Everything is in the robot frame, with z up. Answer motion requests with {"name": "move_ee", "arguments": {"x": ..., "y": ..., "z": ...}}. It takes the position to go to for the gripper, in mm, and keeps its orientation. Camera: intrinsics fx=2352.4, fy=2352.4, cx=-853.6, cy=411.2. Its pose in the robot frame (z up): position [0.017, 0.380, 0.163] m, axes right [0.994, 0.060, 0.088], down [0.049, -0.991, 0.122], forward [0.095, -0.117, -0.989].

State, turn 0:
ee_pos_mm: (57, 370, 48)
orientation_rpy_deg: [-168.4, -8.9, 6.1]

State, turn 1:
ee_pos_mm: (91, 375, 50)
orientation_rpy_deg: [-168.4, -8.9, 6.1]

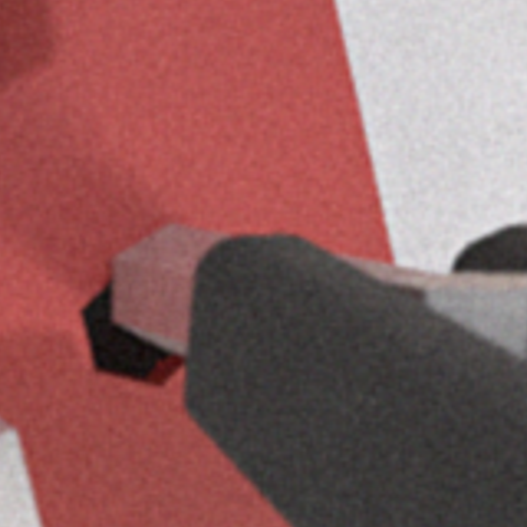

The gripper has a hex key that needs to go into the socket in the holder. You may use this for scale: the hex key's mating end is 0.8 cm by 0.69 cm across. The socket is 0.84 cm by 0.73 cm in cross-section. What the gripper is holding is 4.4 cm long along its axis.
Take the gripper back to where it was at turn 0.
{"name": "move_ee", "arguments": {"x": 57, "y": 370, "z": 48}}
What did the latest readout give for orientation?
[-168.4, -8.9, 6.1]
